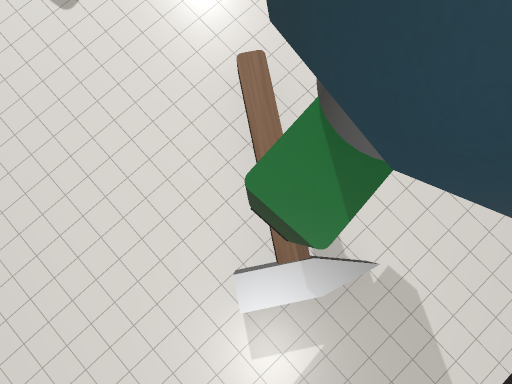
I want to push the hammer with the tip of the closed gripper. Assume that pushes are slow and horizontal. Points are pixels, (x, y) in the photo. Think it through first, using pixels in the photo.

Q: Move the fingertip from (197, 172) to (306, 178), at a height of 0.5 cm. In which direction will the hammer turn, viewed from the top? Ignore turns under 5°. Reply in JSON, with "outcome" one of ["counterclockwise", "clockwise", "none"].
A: Center of mass: (290, 265)
Looking along the push, its line passes 6.0 cm left of the center of mass.
Pushing on the left turns it clockwise.
Answer: {"outcome": "clockwise"}
